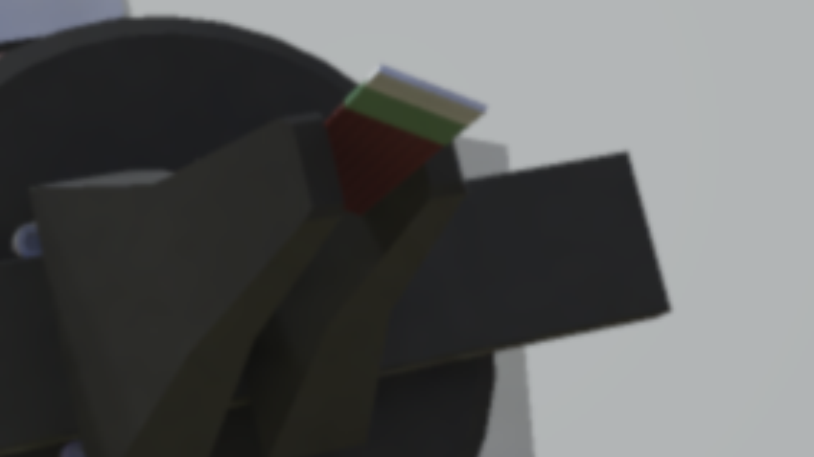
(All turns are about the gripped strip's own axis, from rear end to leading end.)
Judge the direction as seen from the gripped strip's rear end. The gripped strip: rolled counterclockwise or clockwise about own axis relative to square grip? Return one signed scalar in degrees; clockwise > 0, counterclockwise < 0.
-31
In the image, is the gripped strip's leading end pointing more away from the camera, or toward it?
Toward
